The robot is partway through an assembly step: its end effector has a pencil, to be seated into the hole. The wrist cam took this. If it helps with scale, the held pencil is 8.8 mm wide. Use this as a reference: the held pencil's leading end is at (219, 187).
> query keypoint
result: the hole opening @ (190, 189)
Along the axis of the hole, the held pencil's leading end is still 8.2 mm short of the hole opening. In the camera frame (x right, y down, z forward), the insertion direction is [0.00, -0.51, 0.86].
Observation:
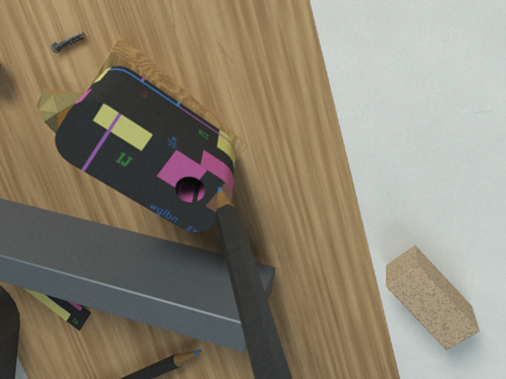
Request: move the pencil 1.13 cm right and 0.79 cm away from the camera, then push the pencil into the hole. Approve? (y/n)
No. That move goes the wrong way. Tilt the pencil's back end 12° left, pivoting on its leading end. Move the pencil 1.13 cm left and 0.79 cm away from the camera. Then push it straight in.
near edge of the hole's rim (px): (192, 176)
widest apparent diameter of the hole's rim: 30 px
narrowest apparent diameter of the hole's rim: 26 px
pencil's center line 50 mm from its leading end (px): (243, 274)
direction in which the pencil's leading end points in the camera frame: [-0.20, -0.52, 0.83]
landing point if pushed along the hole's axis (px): (220, 177)
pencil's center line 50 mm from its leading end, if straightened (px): (209, 273)
